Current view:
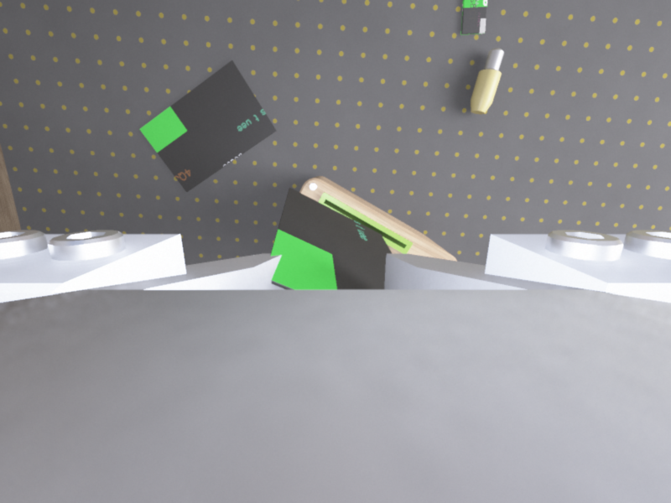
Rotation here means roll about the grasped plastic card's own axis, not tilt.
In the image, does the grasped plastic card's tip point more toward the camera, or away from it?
Away
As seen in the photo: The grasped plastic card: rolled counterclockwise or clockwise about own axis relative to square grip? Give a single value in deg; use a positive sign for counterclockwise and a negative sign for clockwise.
-29
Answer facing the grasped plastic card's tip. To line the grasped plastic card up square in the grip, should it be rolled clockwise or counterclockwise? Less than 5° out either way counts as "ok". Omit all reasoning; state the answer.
Clockwise
